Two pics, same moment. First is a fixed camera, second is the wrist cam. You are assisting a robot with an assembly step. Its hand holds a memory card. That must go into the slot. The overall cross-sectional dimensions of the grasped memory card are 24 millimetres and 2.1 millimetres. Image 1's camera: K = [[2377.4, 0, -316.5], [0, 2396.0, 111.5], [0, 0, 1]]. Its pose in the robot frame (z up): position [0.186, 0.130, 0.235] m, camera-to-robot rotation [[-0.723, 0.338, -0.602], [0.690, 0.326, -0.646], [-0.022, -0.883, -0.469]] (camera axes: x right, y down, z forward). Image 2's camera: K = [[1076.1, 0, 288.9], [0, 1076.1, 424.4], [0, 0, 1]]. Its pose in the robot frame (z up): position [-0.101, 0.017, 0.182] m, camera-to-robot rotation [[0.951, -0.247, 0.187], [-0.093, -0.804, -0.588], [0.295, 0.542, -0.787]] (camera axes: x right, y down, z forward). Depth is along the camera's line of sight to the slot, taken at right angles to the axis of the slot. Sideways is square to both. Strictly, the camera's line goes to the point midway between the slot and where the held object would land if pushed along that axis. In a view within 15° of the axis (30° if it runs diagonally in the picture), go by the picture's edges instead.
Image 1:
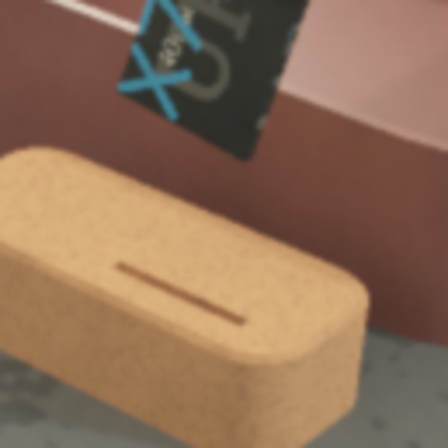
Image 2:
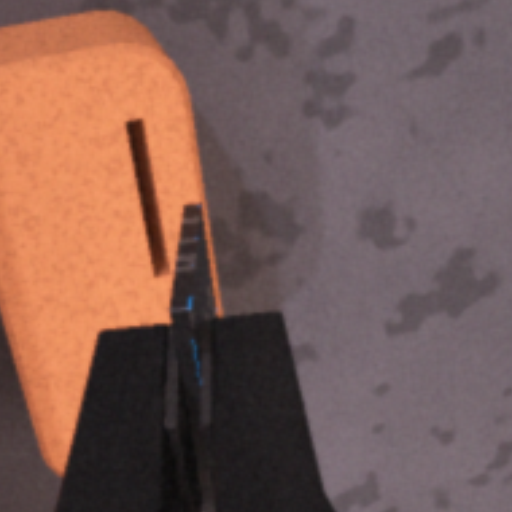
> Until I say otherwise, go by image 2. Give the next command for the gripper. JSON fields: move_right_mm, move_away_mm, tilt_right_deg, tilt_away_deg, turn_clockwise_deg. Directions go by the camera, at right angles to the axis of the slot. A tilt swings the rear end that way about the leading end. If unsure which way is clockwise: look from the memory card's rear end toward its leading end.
{"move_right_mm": -1.0, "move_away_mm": -1.4, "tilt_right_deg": 12, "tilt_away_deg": 11, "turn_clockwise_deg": -1}

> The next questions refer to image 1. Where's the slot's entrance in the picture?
(178, 293)

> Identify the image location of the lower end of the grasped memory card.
(182, 126)

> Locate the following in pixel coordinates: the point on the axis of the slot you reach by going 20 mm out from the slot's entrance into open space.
(188, 180)

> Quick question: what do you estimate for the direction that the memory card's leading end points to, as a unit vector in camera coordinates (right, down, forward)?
[-0.24, 0.89, 0.38]

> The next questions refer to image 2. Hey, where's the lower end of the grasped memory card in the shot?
(206, 296)

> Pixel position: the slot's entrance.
(149, 201)

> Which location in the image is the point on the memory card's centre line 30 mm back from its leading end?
(198, 411)

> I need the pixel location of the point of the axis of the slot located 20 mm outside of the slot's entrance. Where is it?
(178, 259)

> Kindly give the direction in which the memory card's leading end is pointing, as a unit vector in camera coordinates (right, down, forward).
[-0.04, -0.49, 0.87]

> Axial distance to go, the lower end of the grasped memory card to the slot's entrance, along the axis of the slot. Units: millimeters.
29.4 mm

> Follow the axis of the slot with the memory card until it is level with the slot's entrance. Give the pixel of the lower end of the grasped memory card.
(159, 206)

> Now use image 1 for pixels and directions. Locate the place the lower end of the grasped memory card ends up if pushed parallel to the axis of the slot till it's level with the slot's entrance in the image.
(168, 293)

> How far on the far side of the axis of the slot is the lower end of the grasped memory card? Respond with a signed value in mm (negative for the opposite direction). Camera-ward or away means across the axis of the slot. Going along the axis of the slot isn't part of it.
-0.6
